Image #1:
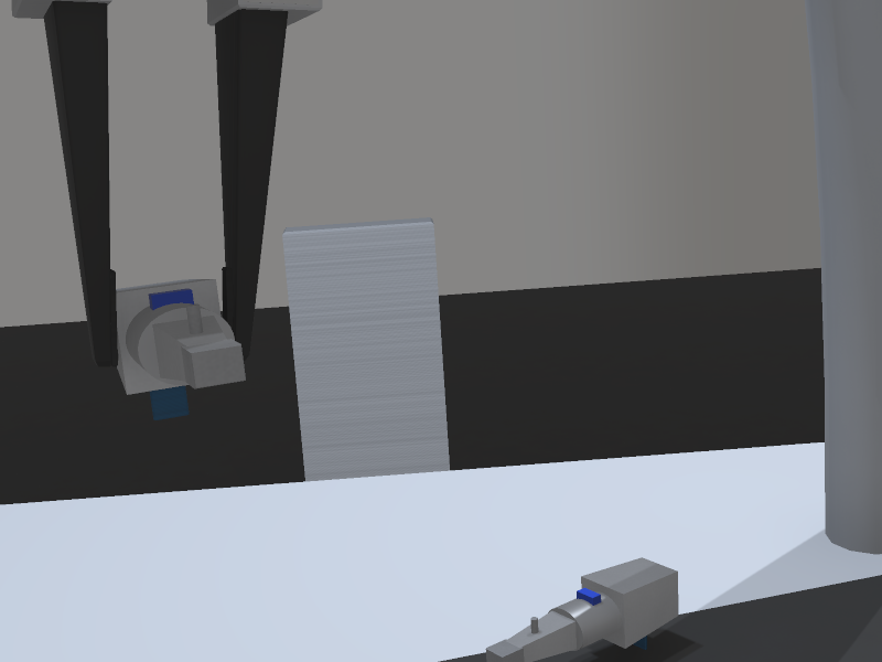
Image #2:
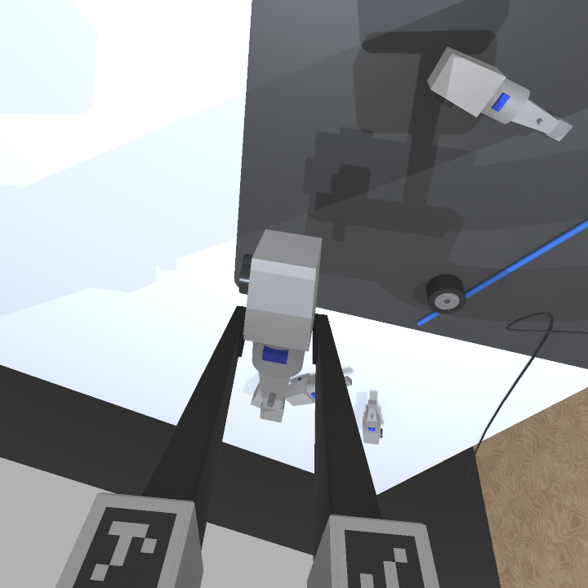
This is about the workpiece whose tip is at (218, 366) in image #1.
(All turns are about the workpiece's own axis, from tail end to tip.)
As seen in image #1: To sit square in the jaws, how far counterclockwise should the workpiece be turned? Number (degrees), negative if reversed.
-7
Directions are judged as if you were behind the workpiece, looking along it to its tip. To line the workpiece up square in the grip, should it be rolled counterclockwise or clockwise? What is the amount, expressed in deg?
7° counterclockwise
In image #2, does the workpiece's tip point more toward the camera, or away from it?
Away
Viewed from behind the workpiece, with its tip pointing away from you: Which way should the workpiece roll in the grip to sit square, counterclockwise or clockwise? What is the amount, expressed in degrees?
7° counterclockwise
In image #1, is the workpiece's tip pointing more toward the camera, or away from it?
Toward
